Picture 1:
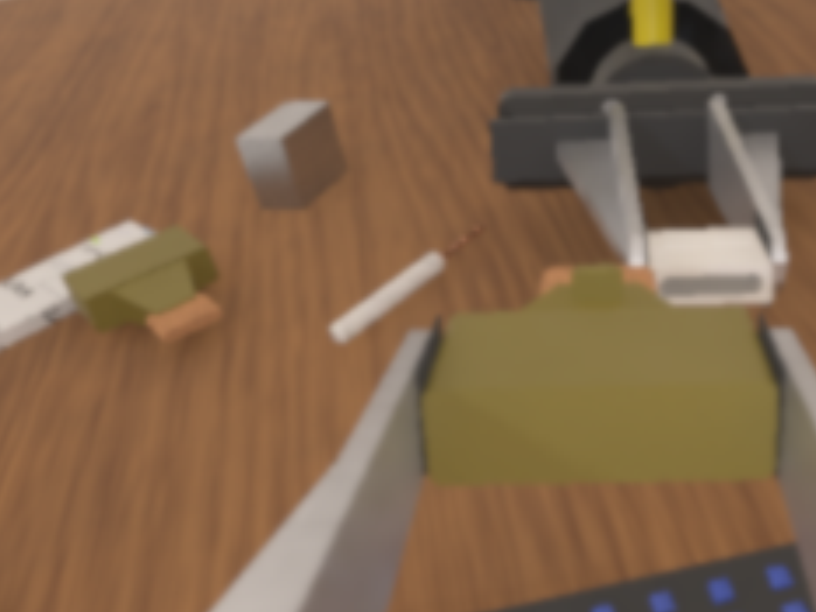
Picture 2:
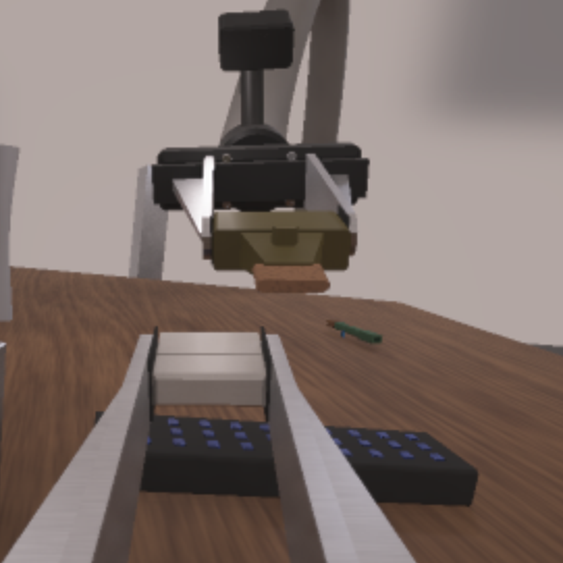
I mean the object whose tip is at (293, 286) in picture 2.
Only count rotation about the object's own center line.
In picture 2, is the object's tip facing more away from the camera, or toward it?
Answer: toward
